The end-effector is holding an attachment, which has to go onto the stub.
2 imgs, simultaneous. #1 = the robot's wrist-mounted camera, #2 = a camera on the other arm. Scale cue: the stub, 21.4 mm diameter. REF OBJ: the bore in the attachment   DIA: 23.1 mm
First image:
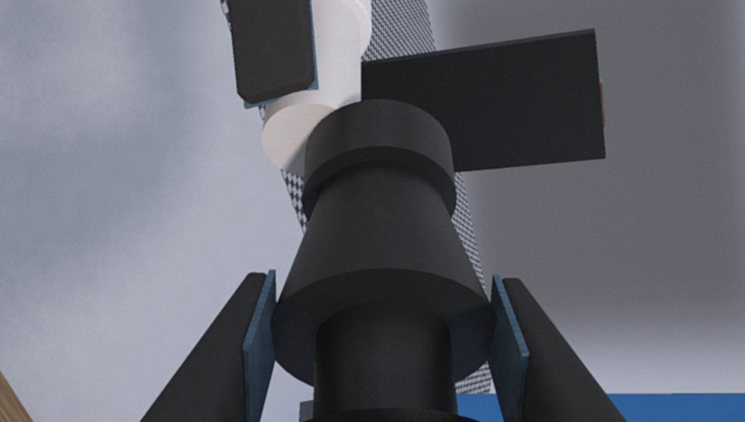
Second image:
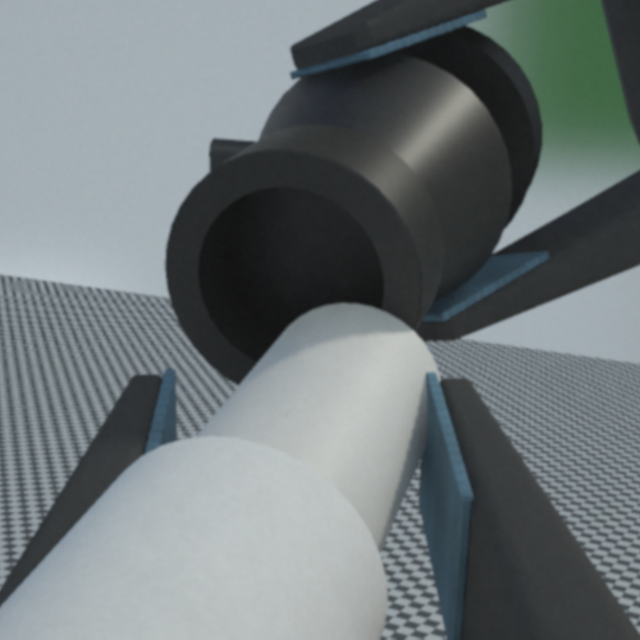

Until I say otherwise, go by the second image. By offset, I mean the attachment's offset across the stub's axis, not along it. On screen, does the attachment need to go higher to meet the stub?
No
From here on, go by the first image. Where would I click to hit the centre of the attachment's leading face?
(378,155)
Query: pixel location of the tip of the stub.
(311,142)
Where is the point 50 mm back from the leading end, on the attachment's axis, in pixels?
(383,350)
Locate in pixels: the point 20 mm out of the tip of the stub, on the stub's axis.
(307,209)
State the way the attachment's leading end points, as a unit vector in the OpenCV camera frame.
[-0.01, -0.73, 0.68]
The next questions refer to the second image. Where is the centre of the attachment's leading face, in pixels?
(288,281)
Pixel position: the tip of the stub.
(353,387)
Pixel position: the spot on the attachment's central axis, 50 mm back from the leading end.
(381,182)
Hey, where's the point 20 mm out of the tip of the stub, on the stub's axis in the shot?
(388,329)
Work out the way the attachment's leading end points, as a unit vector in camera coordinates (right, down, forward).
[-0.30, 0.33, -0.89]
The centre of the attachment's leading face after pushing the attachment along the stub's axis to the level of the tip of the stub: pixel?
(288,282)
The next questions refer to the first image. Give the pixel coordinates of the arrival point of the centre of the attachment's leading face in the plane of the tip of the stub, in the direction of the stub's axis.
(377,155)
